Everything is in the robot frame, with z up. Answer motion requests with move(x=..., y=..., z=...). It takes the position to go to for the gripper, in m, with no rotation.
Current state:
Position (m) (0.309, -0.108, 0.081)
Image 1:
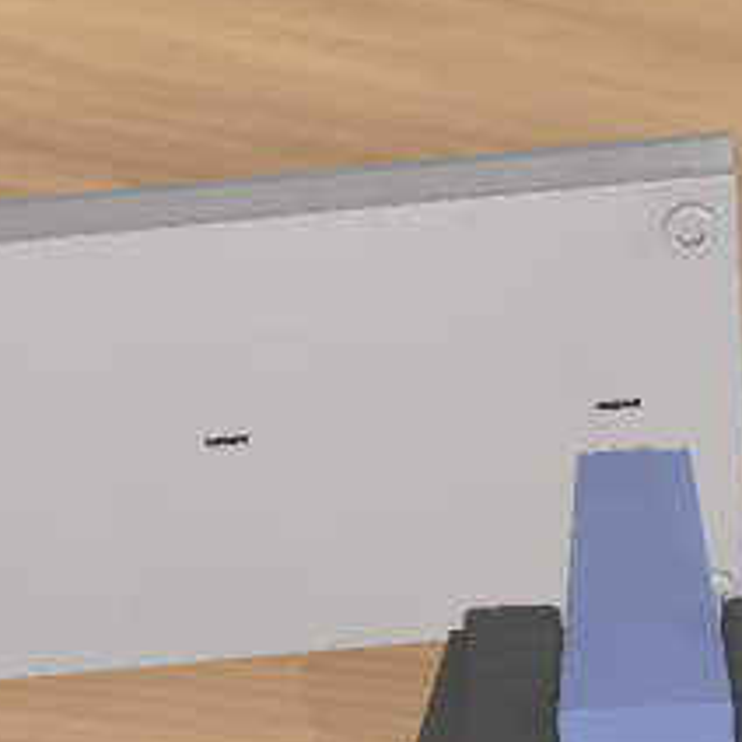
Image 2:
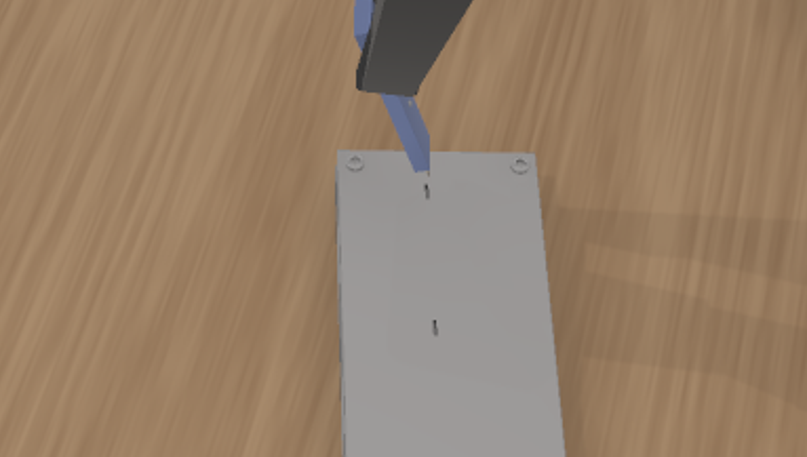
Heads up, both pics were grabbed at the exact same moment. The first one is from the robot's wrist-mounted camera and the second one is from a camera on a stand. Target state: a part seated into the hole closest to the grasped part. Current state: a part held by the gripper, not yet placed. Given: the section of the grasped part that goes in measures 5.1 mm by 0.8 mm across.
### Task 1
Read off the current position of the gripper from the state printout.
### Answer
(0.309, -0.108, 0.081)

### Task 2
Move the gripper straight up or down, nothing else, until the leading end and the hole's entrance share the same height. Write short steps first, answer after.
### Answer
Now at (0.309, -0.108, 0.081)
Move by (0.000, 0.000, -0.011)
x: 0.309 + 0.000 = 0.309
y: -0.108 + 0.000 = -0.108
z: 0.081 - 0.011 = 0.070
Answer: move(x=0.309, y=-0.108, z=0.070)
